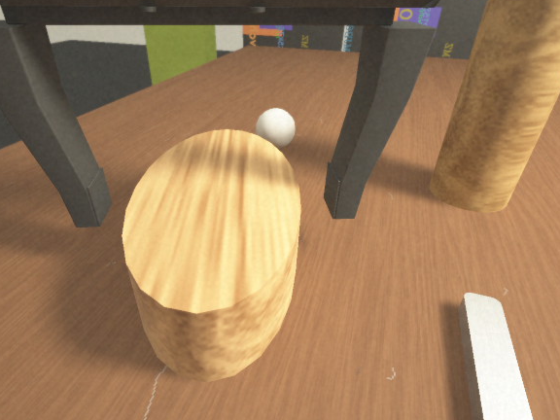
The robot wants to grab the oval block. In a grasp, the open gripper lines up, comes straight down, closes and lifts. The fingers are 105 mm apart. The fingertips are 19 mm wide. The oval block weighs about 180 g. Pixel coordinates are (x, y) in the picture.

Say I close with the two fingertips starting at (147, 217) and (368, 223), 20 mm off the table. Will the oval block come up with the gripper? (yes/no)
no
